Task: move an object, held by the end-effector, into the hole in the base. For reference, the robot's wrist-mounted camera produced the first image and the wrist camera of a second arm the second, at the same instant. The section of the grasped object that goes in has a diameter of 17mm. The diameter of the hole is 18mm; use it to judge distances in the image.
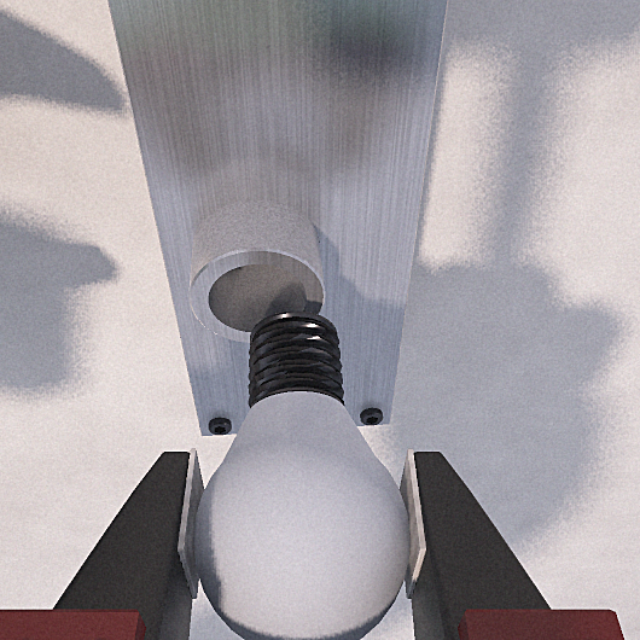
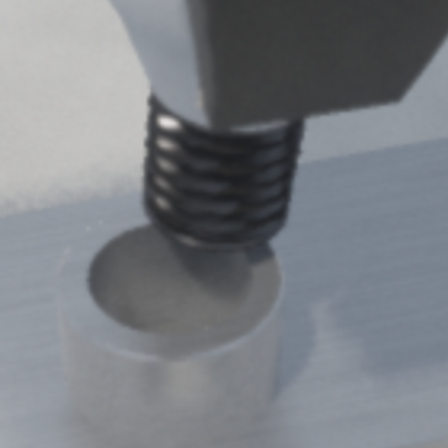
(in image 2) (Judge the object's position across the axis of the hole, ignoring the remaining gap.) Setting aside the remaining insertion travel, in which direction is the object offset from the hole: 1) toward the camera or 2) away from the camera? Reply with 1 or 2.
2
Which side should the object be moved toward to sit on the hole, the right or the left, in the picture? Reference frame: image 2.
left
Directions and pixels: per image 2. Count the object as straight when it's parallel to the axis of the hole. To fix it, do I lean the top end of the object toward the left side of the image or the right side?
Left side
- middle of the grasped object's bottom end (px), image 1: (293, 335)
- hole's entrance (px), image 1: (257, 300)
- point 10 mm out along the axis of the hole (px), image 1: (258, 341)
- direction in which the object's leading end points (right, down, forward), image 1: [-0.04, -0.76, 0.64]
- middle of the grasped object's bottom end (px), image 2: (214, 207)
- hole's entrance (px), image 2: (169, 275)
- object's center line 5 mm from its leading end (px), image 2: (218, 172)
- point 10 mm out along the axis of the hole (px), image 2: (167, 205)
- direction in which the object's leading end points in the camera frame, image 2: [-0.06, 0.74, 0.67]
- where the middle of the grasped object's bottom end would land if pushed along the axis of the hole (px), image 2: (214, 228)
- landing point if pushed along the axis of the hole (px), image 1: (292, 322)
